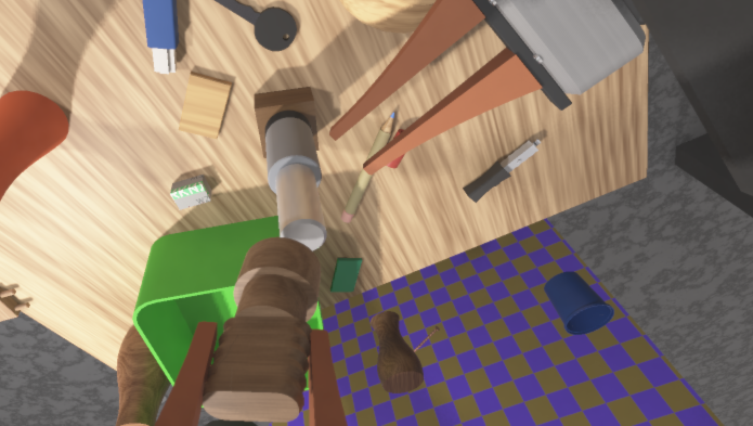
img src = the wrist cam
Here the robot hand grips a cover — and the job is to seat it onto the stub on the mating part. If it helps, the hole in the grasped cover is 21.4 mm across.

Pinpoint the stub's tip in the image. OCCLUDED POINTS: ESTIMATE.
[303, 238]
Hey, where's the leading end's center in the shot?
[282, 267]
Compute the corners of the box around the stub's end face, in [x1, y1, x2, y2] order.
[283, 223, 324, 253]
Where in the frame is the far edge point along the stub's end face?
[305, 252]
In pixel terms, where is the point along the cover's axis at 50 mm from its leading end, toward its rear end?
[256, 379]
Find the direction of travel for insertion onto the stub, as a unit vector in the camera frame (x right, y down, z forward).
[-0.12, -0.57, 0.81]
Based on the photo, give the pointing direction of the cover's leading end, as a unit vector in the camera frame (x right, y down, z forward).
[0.10, -0.47, 0.88]
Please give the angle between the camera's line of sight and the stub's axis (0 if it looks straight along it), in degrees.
45°
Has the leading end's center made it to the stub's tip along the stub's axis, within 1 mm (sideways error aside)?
no
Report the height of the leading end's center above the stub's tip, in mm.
15 mm
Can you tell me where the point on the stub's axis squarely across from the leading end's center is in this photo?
[307, 264]
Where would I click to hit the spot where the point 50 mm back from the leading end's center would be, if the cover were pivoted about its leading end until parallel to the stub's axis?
[292, 390]
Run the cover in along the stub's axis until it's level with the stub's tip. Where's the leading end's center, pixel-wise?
[280, 241]
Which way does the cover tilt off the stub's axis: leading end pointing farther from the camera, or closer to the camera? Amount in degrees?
farther, 8°
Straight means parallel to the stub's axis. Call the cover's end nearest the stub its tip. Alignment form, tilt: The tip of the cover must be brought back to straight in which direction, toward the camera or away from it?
The tip must be brought back 8° toward the camera.
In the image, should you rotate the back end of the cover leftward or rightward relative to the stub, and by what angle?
Rightward, 12°
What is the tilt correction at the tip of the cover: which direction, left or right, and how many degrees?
Left, 12°
